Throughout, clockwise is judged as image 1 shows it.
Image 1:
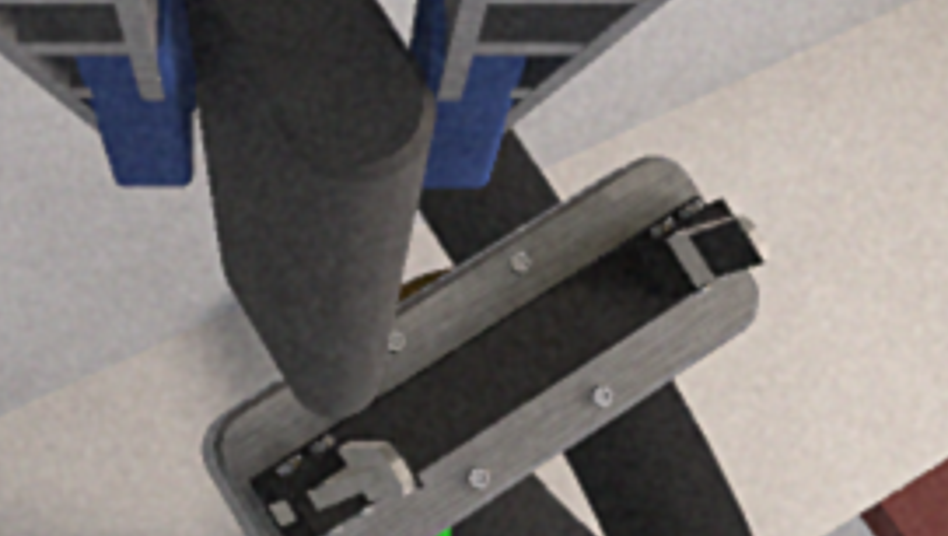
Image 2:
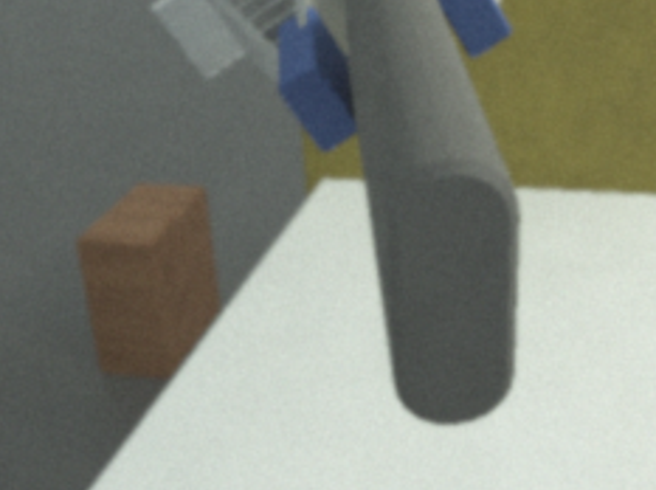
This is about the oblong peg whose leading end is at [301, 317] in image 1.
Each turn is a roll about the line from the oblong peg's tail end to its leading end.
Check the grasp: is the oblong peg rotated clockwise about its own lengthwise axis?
no
